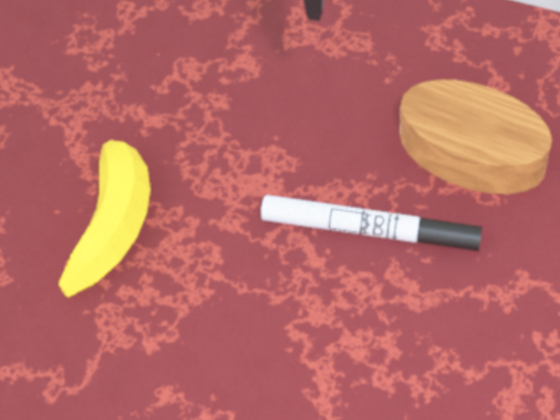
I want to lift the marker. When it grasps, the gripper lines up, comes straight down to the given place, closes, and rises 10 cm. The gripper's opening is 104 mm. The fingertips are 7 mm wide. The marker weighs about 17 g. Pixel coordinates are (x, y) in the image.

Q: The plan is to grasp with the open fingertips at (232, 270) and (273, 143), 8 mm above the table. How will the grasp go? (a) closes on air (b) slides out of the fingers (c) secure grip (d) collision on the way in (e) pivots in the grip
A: a
